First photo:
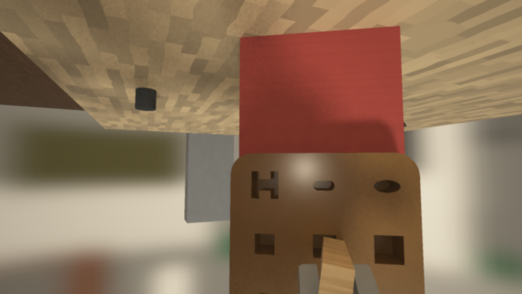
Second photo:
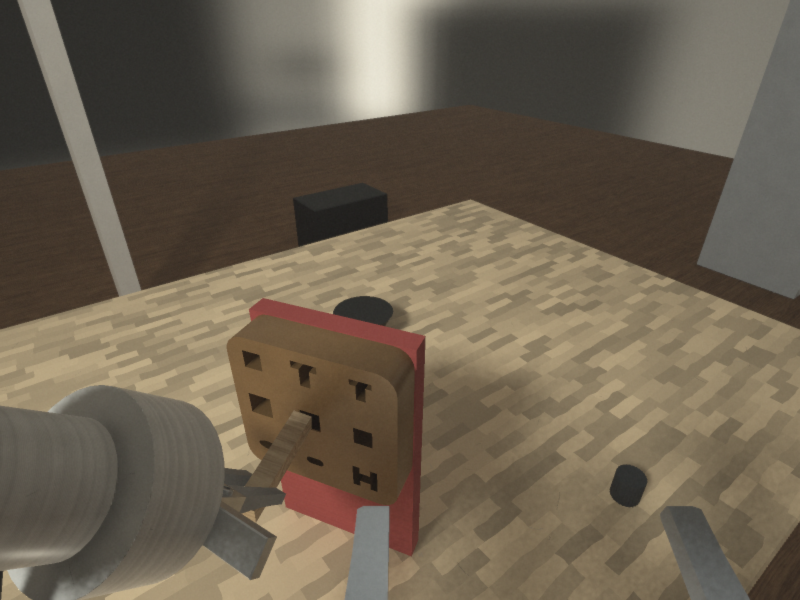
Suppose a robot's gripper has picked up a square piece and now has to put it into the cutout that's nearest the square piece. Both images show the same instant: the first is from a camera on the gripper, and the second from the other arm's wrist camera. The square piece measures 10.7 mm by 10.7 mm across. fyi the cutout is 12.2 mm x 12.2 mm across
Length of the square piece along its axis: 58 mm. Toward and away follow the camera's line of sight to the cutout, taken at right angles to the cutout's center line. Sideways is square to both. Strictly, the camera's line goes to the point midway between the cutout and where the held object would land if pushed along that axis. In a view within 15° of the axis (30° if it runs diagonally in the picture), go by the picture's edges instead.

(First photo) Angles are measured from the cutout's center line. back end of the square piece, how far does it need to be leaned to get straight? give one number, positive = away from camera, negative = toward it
+5.7°
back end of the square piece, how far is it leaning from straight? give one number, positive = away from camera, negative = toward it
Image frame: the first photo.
-5.7°
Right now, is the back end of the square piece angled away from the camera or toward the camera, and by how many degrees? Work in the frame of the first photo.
Toward the camera, 5.7 degrees
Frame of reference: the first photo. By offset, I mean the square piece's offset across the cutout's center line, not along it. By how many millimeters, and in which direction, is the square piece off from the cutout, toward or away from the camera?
2 mm away from the camera
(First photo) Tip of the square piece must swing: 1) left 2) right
1
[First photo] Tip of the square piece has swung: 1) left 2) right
2
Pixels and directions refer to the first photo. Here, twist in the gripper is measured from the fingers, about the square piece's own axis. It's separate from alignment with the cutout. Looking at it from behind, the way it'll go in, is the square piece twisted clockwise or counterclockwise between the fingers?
clockwise
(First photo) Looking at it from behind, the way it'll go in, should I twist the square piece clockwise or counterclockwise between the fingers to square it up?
counterclockwise
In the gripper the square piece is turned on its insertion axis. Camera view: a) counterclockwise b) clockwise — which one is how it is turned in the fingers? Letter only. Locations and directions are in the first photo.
b
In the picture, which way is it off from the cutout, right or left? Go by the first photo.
right
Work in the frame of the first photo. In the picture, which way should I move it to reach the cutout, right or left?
left
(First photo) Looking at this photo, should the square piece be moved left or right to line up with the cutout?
It should be moved left.
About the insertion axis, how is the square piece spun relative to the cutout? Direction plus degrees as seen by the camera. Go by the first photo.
CW 8.4°
